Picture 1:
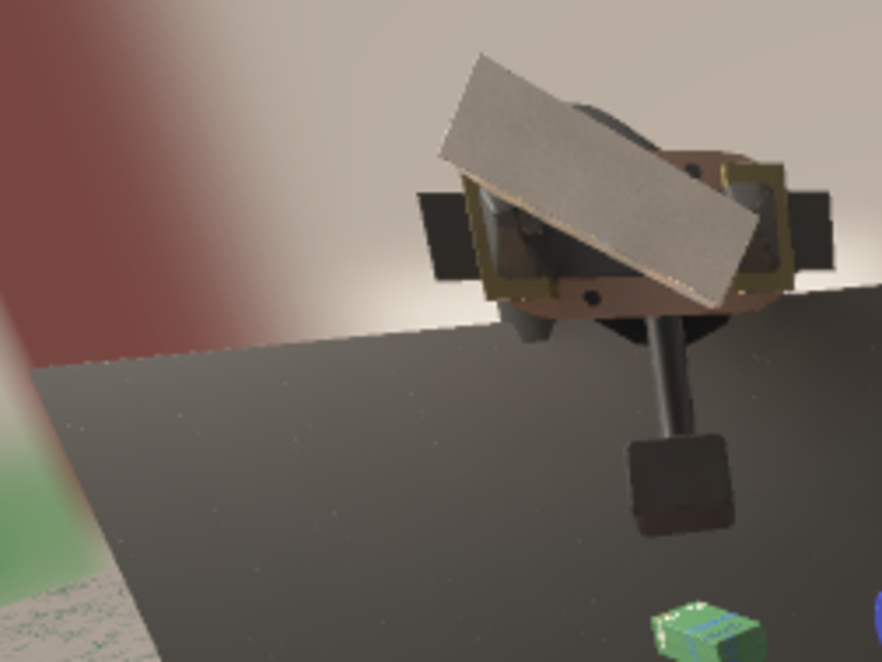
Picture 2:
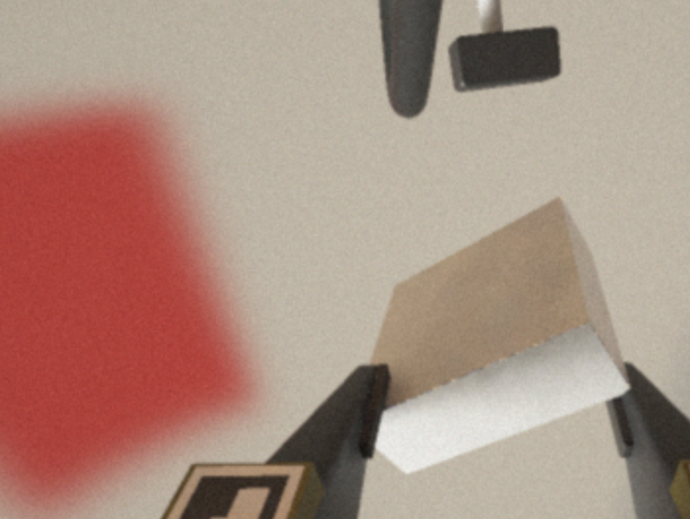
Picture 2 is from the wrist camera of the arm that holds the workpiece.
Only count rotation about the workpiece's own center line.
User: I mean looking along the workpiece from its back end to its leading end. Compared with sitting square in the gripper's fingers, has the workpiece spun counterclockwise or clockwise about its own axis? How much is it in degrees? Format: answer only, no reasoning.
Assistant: Counterclockwise, 31°
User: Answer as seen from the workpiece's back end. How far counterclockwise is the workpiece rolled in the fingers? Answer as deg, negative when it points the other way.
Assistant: 31
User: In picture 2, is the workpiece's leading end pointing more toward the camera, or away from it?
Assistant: Away
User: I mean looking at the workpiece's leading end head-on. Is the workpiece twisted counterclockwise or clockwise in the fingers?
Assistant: Clockwise
